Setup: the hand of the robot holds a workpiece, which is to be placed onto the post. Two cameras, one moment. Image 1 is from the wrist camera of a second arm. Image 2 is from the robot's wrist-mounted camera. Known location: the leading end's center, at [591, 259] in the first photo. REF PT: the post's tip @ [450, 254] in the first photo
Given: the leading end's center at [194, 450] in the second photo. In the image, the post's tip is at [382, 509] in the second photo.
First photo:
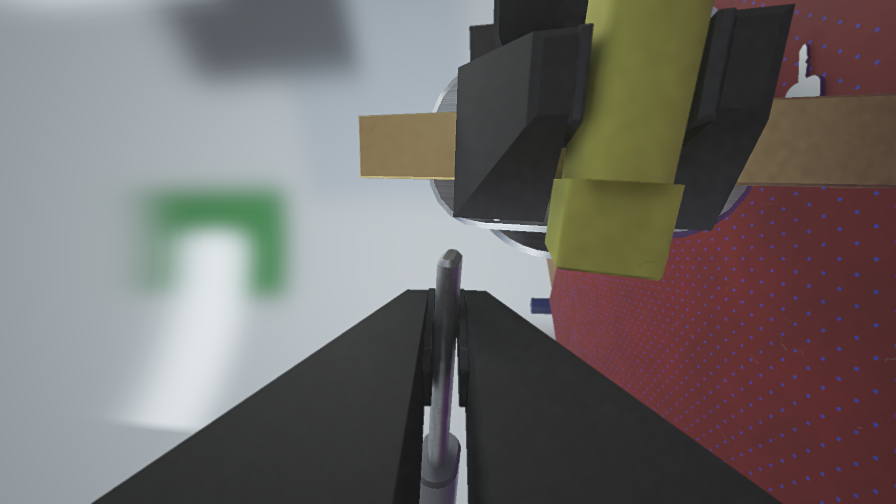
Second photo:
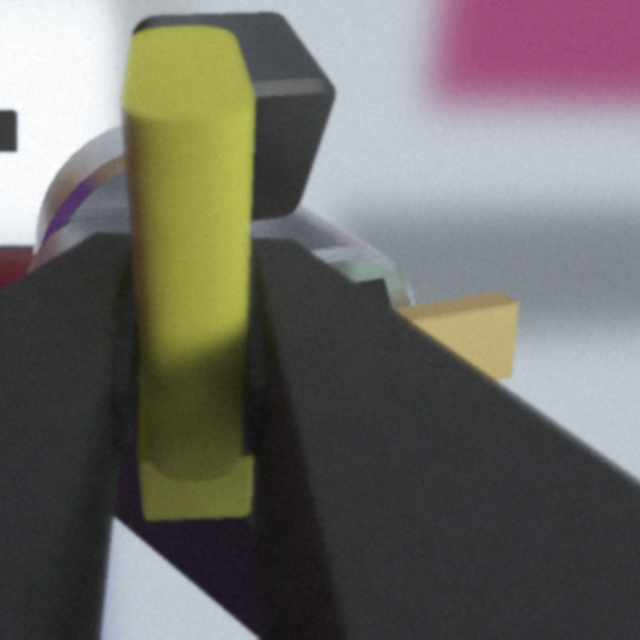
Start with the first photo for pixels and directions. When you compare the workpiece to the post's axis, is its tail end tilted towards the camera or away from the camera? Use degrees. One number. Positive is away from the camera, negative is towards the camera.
4

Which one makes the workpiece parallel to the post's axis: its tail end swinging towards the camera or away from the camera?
Towards

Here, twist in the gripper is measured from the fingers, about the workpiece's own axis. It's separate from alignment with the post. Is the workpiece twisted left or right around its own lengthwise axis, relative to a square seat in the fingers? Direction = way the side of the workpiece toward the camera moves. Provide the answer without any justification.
Right

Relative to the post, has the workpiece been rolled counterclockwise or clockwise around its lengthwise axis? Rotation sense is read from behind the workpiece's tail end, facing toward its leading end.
Clockwise

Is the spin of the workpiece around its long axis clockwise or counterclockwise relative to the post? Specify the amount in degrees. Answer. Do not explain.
Clockwise, 2°

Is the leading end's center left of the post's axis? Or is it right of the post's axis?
Right

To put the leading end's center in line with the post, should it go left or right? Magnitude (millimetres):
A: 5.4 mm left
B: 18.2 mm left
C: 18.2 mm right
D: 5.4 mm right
B

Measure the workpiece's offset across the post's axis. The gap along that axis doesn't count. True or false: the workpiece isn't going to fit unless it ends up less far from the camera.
False
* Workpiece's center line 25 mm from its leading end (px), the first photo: [635, 17]
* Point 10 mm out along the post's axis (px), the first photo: [454, 186]
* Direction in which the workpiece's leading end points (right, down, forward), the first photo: [-0.06, 0.97, 0.24]
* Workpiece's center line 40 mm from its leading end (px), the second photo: [185, 80]
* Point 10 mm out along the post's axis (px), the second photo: [395, 437]
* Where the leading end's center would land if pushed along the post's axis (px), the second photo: [194, 470]
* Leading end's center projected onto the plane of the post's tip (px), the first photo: [586, 283]
